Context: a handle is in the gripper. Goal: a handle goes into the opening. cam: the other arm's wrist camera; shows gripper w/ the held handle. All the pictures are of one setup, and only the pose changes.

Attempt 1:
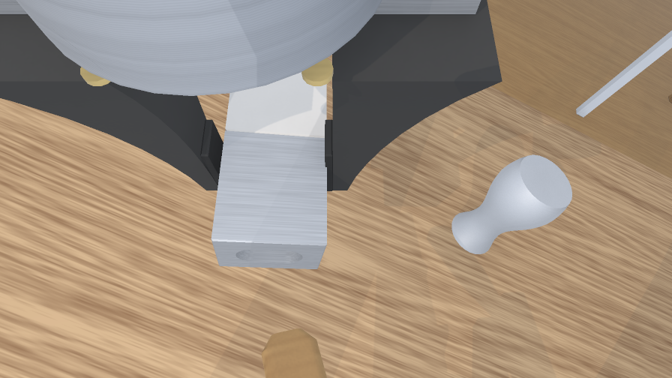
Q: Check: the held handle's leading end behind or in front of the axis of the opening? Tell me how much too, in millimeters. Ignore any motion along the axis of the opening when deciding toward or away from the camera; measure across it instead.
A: Behind, 0.8 mm
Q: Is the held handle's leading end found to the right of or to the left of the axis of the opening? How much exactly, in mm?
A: Right, 5.9 mm
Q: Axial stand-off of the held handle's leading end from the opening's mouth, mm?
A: 22.1 mm

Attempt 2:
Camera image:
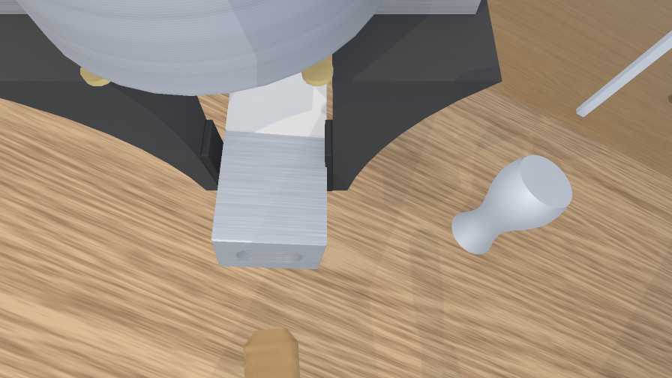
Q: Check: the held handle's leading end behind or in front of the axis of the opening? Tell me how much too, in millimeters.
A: Behind, 5.9 mm
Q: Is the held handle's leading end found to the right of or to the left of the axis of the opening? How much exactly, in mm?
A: Right, 1.6 mm
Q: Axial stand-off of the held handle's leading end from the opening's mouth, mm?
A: 20.0 mm

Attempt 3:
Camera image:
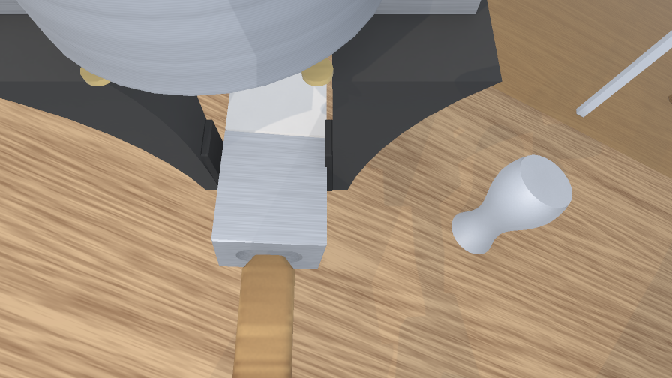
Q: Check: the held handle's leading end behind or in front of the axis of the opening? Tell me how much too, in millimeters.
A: 0.0 mm
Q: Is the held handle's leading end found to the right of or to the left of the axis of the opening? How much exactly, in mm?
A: 0.0 mm
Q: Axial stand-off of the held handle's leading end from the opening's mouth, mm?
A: 0.1 mm

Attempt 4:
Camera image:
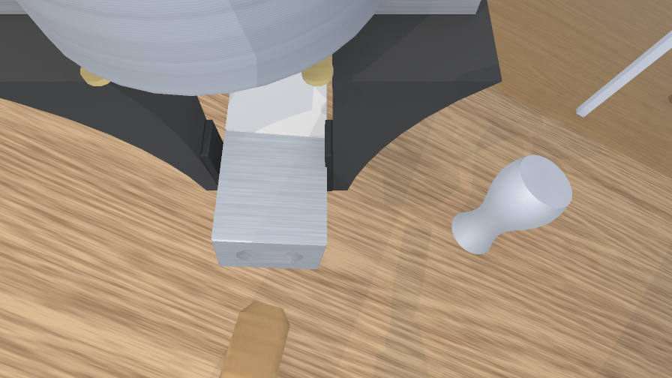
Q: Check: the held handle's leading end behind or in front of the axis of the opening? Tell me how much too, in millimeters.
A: Behind, 6.1 mm
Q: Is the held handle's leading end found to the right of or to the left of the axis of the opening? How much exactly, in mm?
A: Right, 0.5 mm
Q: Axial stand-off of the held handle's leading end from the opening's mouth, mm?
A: 13.2 mm
